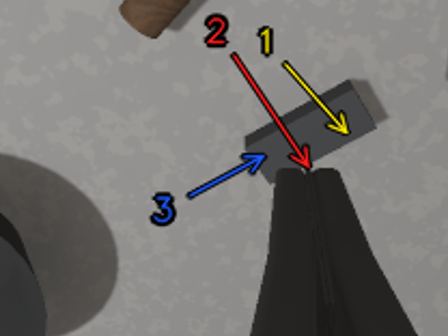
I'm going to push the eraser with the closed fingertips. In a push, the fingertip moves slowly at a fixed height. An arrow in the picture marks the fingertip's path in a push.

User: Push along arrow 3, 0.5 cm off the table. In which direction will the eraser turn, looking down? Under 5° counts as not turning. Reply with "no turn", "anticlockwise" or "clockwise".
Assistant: no turn
